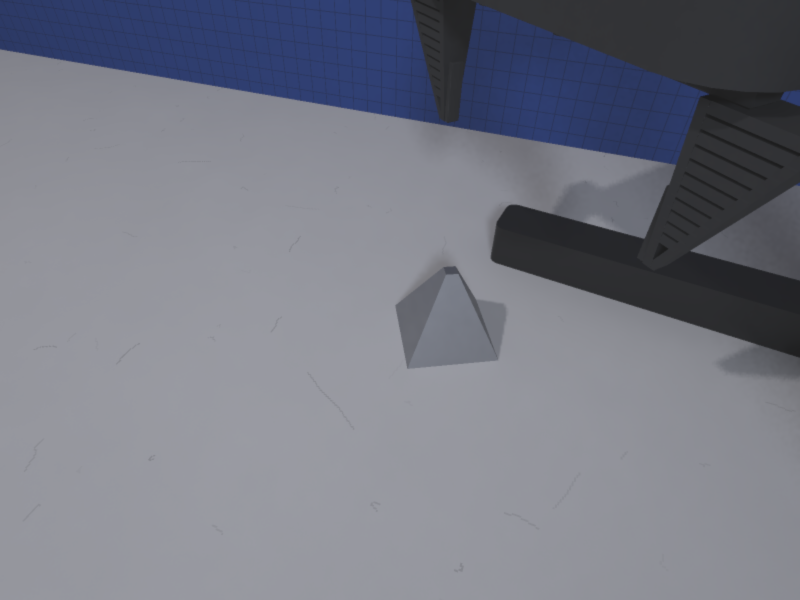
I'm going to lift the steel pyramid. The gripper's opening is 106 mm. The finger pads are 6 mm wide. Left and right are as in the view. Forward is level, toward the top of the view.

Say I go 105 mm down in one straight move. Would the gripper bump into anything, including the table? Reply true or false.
true
